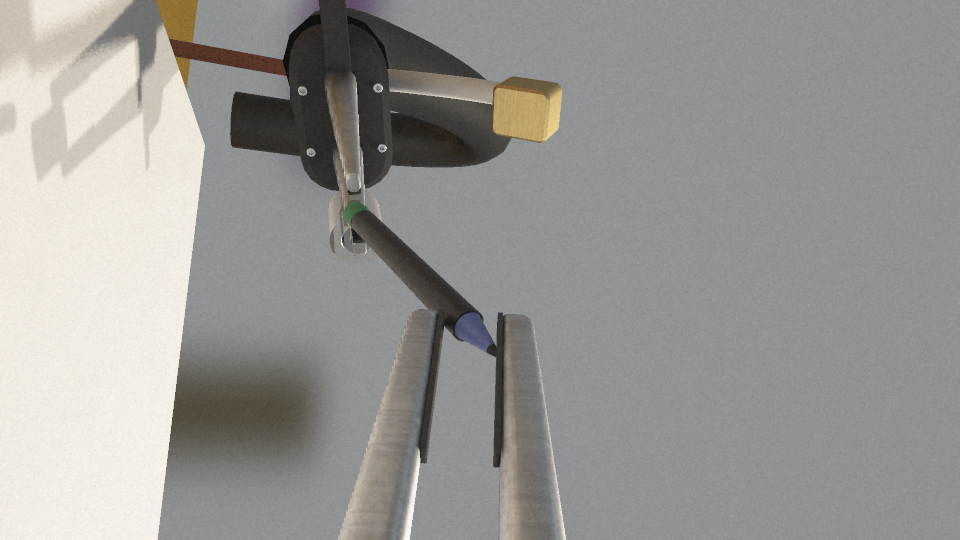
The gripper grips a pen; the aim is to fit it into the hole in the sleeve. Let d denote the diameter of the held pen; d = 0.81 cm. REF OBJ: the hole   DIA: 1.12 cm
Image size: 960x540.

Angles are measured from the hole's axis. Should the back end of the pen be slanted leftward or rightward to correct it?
It should be slanted leftward.
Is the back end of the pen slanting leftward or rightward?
It slants rightward.
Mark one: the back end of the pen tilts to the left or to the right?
right
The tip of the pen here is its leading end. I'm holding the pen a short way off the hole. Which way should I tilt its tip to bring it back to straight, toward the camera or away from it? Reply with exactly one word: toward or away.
toward
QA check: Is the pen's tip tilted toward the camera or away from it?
The tip is tilted 6° away from the camera.
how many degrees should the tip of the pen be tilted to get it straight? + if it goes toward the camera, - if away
+6°
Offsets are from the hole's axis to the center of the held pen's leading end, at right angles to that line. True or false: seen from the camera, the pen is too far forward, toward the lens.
True
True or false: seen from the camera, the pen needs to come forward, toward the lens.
False
